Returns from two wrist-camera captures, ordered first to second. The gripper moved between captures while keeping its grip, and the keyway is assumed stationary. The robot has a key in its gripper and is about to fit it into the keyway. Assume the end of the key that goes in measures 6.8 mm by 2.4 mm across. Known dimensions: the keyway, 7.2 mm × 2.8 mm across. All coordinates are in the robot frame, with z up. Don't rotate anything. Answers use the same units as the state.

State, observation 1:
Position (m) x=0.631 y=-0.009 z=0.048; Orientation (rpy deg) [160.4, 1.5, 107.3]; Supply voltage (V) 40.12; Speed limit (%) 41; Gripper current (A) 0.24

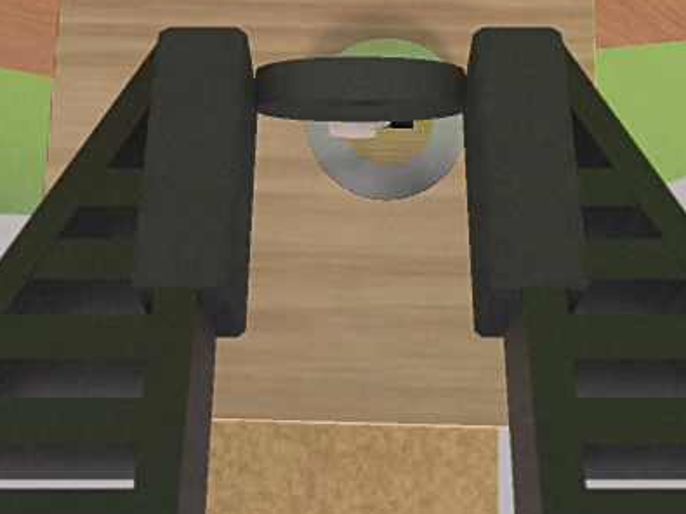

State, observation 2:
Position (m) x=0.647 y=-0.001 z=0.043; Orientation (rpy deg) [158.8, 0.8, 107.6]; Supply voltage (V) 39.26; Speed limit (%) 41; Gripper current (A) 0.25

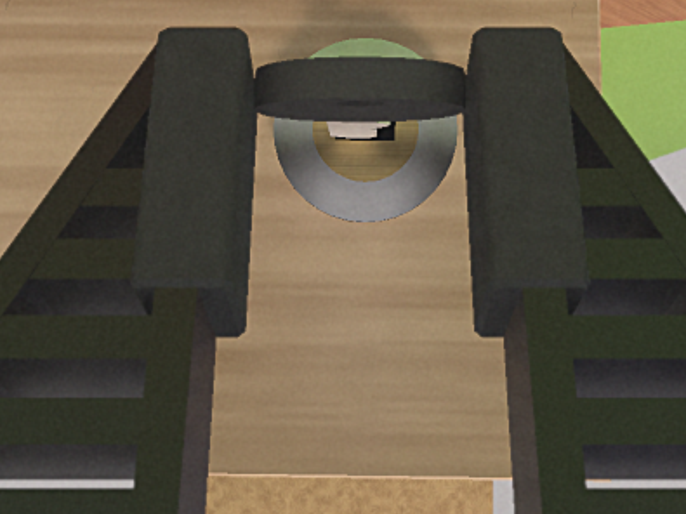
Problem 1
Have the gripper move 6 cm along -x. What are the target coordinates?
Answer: x=0.587 y=-0.001 z=0.043

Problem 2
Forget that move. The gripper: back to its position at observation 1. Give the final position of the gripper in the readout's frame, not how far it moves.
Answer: x=0.631 y=-0.009 z=0.048
